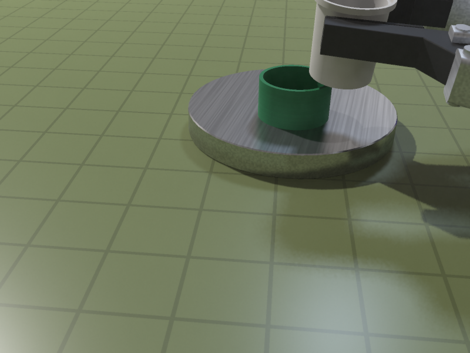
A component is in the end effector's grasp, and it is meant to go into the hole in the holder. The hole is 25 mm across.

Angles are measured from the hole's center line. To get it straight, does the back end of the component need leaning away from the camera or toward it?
Away from the camera

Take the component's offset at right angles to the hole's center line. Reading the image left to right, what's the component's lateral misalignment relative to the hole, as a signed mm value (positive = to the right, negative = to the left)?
+16 mm

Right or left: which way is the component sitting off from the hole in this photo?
right

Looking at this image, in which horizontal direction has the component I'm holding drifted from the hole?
To the right.

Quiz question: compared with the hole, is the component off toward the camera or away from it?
Toward it

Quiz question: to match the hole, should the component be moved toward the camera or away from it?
Away from it

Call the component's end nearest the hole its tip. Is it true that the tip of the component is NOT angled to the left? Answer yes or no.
no
